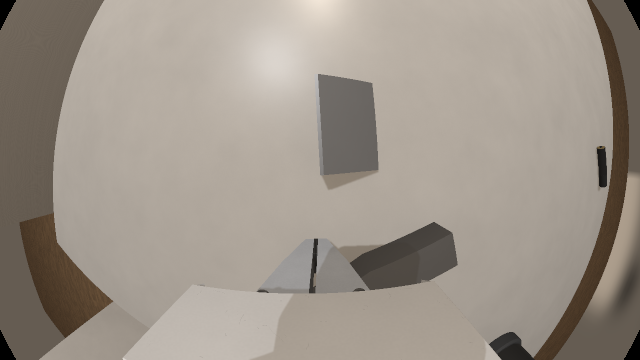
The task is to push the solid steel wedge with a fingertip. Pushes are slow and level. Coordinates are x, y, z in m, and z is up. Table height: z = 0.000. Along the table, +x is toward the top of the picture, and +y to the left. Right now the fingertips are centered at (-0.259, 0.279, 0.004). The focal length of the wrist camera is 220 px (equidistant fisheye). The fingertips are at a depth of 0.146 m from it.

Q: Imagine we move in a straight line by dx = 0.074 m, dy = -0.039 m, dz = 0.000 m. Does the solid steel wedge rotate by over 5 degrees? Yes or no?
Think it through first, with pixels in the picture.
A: The push goes from (316, 247) to (376, 137).
In the picture, it goes mostly up.
The center of mass is at (340, 125).
The push's line passes right of the center of mass.
Pushing up, right of the center of mass, turns it counterclockwise.
Answer: Yes
